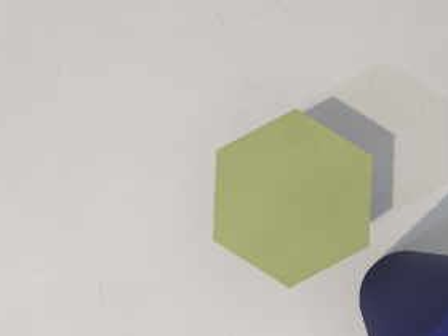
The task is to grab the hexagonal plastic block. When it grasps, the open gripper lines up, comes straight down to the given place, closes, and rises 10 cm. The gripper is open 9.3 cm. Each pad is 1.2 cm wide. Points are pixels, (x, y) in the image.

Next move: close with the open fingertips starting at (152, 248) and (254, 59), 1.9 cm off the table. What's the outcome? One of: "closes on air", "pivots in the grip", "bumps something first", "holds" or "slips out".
closes on air
